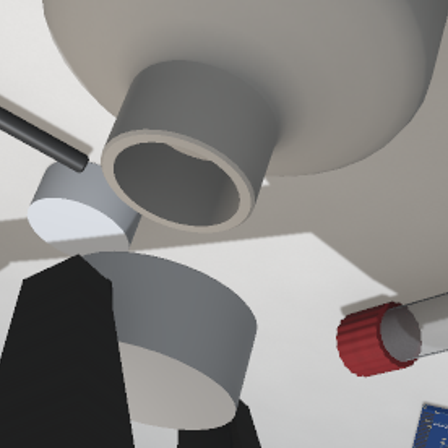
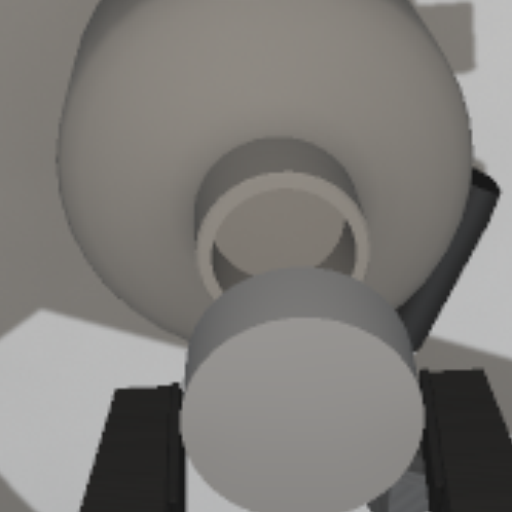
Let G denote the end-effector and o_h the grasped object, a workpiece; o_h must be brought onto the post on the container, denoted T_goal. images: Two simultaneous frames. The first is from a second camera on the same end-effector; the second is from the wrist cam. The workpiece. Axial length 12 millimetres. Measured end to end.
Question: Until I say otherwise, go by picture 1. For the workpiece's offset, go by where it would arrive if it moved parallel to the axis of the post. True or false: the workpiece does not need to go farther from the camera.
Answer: False

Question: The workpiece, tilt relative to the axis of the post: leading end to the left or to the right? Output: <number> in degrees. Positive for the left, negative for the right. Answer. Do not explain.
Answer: 3

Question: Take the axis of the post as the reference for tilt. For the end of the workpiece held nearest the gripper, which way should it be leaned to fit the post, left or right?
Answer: left

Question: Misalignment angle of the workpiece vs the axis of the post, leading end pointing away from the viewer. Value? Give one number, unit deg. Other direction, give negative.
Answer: -2

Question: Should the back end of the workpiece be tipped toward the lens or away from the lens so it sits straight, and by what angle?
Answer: Toward the lens, 2°
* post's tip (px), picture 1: x=176, y=186
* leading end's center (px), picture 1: x=159, y=304
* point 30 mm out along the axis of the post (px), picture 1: x=109, y=363
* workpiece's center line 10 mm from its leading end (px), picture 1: x=138, y=370
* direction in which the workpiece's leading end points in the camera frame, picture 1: [0.25, -0.88, 0.41]
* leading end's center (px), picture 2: x=300, y=367
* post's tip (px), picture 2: x=284, y=256
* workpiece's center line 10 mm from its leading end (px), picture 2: x=302, y=412
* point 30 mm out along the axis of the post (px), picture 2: x=305, y=372
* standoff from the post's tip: 20.9 mm
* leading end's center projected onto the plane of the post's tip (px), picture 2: x=286, y=288
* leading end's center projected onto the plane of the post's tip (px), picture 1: x=203, y=182
